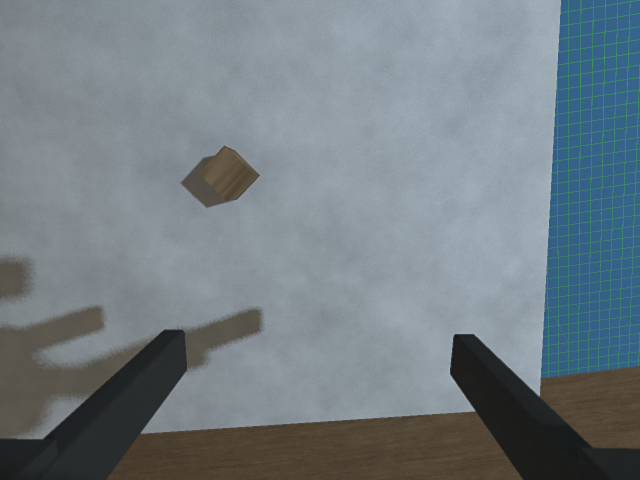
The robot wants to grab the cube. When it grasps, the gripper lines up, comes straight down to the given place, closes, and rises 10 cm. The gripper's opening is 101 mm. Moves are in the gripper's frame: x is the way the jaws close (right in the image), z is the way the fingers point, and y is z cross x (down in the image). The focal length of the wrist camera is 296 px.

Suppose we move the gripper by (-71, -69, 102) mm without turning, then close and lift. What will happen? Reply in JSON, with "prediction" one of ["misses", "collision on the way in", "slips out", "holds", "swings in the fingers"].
{"prediction": "holds"}

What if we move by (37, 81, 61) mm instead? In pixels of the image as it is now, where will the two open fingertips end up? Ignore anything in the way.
(296, 418) and (457, 420)

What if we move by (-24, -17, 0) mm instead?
(118, 308) and (390, 312)

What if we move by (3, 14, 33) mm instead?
(223, 341) and (425, 344)

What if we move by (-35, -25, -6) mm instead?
(71, 291) and (363, 295)

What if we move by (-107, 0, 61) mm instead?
(49, 291) and (222, 294)

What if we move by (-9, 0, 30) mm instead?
(196, 316) and (406, 319)

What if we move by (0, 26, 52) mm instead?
(230, 342) and (407, 345)
